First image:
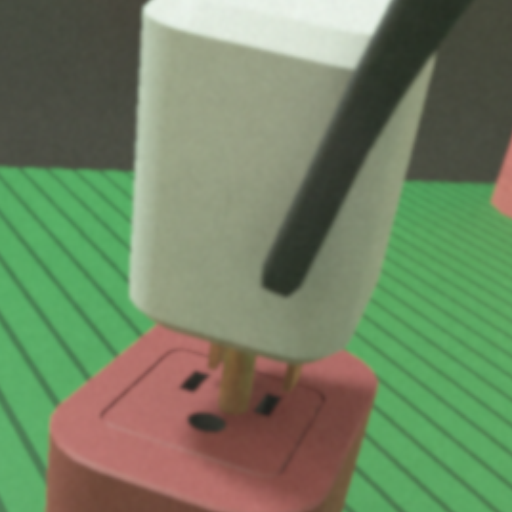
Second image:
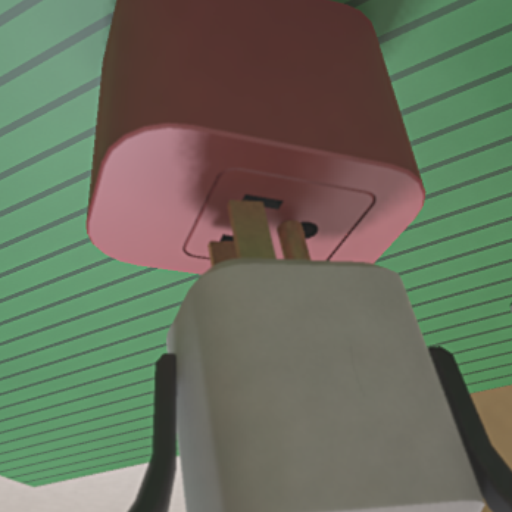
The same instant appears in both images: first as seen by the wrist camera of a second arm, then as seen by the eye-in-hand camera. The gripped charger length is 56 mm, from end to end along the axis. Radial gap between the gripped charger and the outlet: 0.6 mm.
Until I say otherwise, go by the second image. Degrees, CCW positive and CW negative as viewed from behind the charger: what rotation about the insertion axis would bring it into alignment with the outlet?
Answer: -2°
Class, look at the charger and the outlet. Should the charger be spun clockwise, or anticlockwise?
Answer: clockwise
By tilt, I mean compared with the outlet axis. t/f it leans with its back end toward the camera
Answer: false
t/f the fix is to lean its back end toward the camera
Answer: true
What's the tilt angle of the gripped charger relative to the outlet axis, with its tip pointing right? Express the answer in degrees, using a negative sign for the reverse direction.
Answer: -6
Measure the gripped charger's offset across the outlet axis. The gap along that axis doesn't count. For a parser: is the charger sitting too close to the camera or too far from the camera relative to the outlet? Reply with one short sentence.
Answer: It is too close to the camera.
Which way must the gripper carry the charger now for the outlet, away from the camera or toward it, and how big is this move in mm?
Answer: Away from the camera, 3.9 mm.
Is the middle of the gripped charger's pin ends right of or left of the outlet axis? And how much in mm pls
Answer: left, 2.8 mm
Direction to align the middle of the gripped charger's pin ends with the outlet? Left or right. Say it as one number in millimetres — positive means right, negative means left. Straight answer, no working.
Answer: 2.8
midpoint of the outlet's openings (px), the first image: (220, 405)
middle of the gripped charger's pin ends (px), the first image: (244, 388)
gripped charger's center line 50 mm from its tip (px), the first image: (298, 48)
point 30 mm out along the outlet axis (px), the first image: (253, 216)
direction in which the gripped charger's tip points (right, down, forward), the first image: [-0.14, 0.77, 0.63]
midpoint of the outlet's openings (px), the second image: (274, 226)
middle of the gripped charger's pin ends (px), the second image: (259, 224)
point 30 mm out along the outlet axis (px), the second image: (292, 371)
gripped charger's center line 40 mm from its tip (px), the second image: (309, 438)
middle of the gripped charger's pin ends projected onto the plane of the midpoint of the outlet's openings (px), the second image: (258, 215)
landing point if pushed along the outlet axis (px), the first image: (242, 399)
